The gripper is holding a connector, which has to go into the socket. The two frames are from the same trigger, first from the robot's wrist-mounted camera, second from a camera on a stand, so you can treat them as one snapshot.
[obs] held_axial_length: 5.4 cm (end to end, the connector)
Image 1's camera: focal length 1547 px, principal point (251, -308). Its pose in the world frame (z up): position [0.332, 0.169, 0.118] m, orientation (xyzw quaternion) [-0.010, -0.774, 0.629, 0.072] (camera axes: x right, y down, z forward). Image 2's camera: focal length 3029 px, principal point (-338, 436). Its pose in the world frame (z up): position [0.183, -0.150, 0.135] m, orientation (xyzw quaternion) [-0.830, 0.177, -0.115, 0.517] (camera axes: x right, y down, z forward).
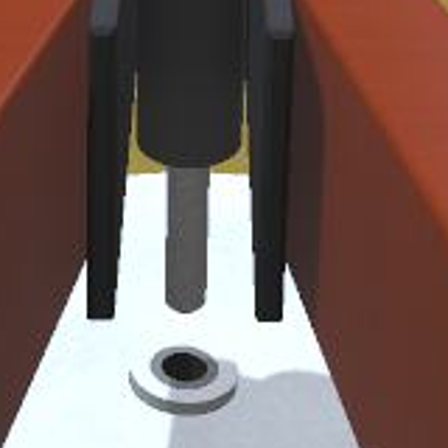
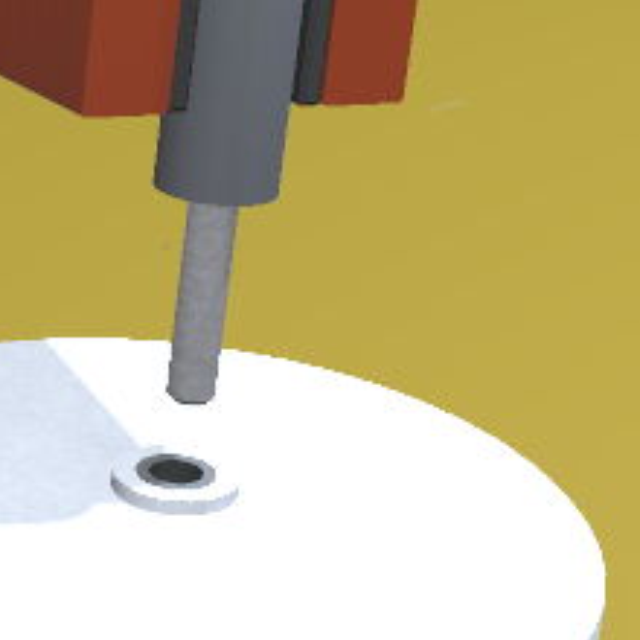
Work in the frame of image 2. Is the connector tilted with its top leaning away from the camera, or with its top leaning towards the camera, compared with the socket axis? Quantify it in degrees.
5.3° away
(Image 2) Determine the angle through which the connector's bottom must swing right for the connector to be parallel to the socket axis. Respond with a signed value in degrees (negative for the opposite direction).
+1.5
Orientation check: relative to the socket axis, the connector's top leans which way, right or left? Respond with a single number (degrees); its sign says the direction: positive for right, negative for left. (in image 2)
+1.5
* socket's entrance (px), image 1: (184, 367)
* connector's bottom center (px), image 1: (185, 304)
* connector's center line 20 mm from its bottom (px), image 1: (189, 119)
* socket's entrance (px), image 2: (176, 472)
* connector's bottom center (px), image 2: (189, 400)
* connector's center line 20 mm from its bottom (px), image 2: (218, 164)
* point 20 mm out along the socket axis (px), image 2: (196, 248)
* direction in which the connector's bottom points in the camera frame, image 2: [-0.05, 0.93, 0.36]
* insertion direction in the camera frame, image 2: [-0.01, 0.90, 0.44]
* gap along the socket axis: 6.6 mm
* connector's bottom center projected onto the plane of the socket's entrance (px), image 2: (182, 472)
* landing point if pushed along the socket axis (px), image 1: (179, 365)
